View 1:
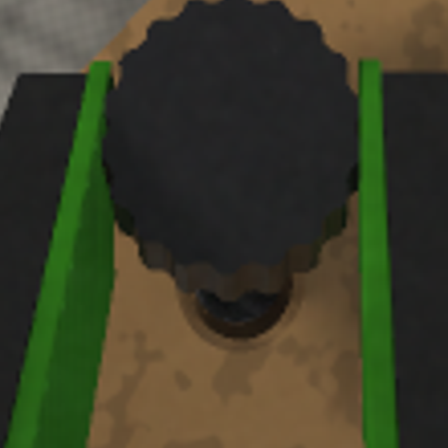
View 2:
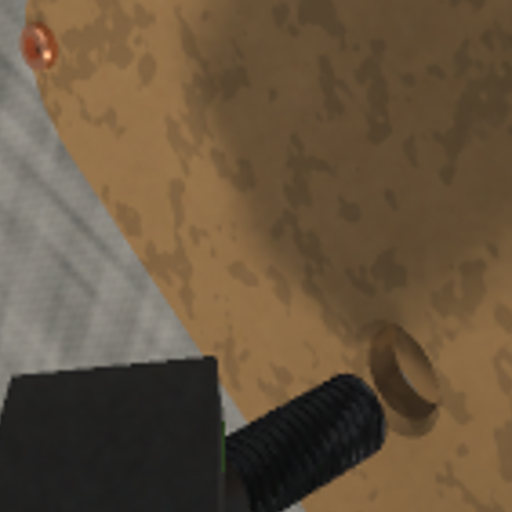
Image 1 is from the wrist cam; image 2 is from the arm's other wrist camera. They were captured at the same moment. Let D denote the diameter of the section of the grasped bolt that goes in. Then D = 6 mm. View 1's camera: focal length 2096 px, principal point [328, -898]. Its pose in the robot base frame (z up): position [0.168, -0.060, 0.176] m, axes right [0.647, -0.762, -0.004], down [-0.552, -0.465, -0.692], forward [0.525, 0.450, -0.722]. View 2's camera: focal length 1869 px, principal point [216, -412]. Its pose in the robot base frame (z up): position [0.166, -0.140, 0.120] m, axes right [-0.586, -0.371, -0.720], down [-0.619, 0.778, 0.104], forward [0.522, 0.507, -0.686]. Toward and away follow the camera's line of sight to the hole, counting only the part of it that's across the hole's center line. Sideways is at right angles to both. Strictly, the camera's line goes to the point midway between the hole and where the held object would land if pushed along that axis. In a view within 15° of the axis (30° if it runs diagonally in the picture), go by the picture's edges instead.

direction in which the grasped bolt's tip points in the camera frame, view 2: [0.71, -0.08, 0.70]
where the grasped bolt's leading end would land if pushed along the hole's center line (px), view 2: [406, 383]
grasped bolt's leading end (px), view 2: [357, 413]
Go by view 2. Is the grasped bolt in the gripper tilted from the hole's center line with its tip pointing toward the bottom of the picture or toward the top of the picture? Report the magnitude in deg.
down, 1°
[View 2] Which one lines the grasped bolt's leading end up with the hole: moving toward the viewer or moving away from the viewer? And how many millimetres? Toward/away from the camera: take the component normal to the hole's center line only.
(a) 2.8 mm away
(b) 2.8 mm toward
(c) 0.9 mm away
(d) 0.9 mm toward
c
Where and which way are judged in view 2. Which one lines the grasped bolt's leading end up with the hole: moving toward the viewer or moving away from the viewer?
away
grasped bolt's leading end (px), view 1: [237, 273]
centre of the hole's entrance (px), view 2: [394, 378]
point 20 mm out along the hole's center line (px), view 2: [200, 495]
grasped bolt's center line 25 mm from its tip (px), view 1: [232, 152]
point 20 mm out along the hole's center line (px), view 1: [229, 182]
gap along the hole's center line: 5.4 mm
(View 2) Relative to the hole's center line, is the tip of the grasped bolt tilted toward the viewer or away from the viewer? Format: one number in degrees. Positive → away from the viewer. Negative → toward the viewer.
+2
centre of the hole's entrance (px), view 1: [241, 278]
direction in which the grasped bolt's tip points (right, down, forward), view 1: [-0.02, 0.68, 0.73]
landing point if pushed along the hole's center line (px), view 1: [240, 297]
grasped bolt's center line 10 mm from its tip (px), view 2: [261, 469]
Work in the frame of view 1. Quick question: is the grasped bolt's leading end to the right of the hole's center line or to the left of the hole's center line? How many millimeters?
0.0 mm
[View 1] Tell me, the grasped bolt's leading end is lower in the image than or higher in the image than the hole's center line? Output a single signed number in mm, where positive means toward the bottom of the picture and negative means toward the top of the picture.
+1.1
